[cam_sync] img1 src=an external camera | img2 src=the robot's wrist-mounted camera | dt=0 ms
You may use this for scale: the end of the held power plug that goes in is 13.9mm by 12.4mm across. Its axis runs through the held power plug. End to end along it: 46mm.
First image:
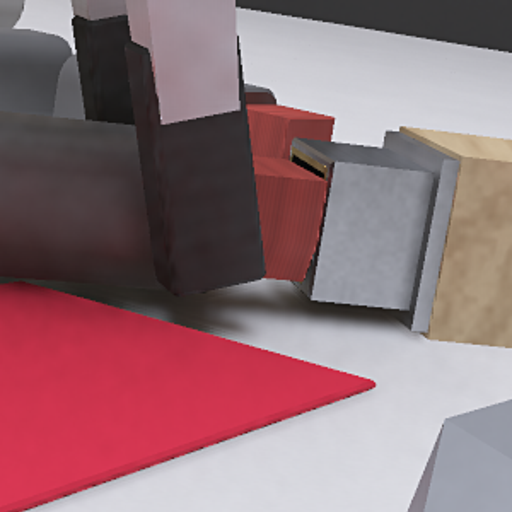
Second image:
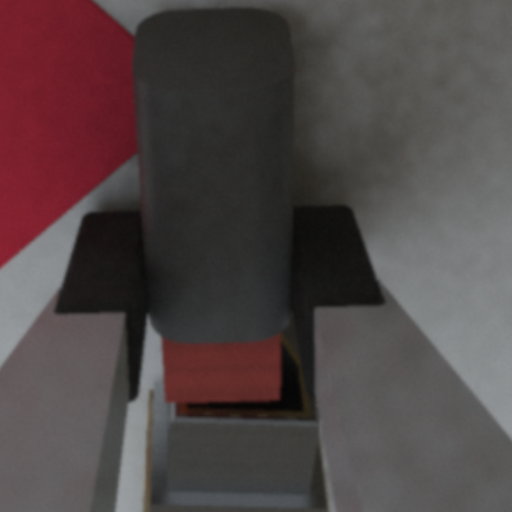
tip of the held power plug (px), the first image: (299,221)
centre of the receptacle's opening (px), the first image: (299,215)
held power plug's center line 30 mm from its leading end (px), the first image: (56,198)
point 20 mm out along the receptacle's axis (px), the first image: (138,197)
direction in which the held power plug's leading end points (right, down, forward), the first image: [0.97, 0.07, 0.25]
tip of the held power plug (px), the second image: (221,365)
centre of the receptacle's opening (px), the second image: (243,372)
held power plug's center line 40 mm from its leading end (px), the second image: (214,91)
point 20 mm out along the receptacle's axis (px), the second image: (256,246)
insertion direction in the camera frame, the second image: [-0.07, 0.86, 0.51]
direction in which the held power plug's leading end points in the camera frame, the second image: [0.02, 0.86, 0.51]
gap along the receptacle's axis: 0.7 mm
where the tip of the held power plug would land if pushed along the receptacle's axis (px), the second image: (221,370)
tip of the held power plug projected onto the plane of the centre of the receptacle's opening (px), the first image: (305,222)

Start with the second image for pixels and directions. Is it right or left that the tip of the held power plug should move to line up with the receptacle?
right

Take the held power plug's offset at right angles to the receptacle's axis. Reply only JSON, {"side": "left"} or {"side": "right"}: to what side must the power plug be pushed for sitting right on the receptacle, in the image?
{"side": "right"}

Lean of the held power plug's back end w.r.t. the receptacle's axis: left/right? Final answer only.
left
